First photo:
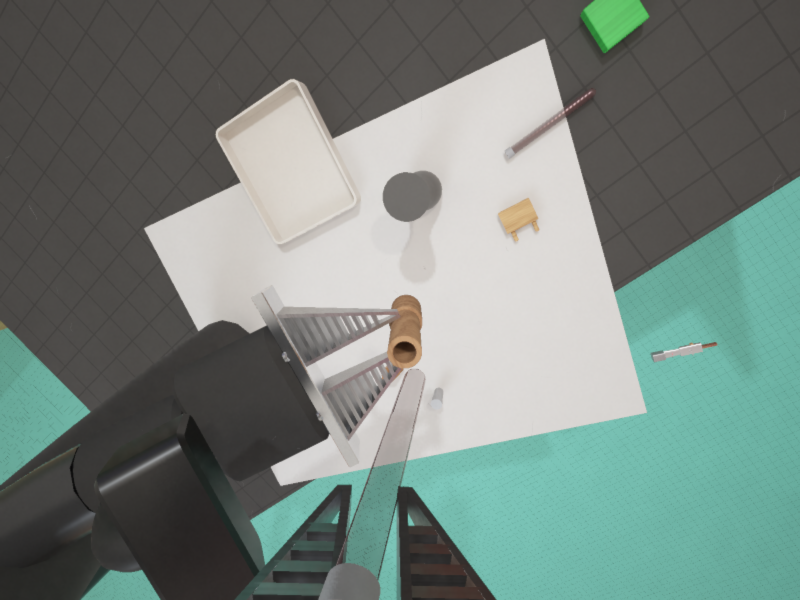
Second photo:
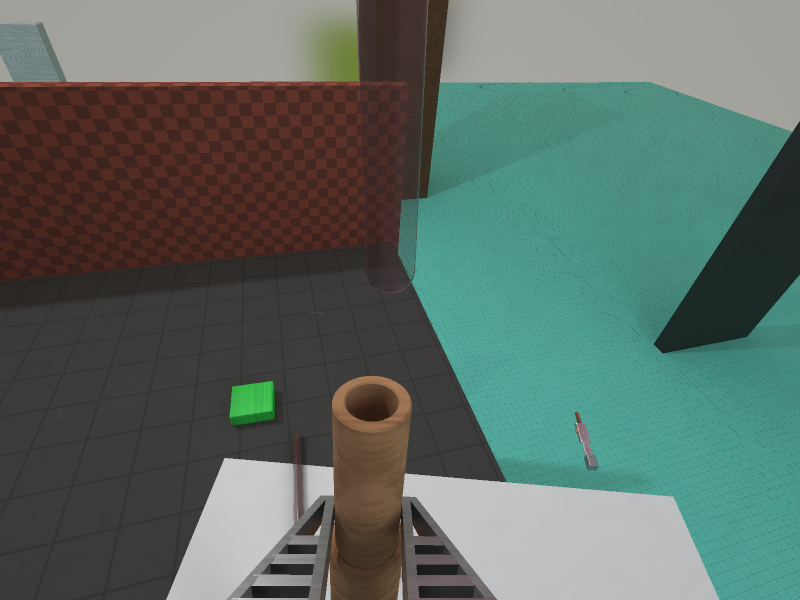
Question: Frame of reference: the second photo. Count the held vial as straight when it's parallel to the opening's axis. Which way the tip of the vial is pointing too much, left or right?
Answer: It points too much to the right.
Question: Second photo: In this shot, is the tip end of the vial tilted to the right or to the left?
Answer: It's tilted to the right.
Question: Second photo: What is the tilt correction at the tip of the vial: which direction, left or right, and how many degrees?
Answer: Left, 2.6°
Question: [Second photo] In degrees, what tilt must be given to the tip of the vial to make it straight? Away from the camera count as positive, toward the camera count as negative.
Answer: -7.6°
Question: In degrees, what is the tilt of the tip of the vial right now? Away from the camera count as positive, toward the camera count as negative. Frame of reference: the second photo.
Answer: +7.6°
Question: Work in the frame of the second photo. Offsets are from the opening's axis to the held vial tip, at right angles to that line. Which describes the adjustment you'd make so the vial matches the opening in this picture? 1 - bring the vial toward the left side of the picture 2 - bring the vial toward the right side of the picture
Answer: 1
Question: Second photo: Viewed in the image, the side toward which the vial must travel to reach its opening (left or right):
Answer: Left
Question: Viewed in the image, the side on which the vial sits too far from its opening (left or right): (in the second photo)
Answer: Right
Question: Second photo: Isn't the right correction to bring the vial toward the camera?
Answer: Yes
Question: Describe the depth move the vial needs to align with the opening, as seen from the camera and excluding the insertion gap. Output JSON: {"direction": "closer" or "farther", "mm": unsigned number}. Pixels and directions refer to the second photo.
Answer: {"direction": "closer", "mm": 4.1}
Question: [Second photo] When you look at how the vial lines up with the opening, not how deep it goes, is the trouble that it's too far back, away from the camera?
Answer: Yes
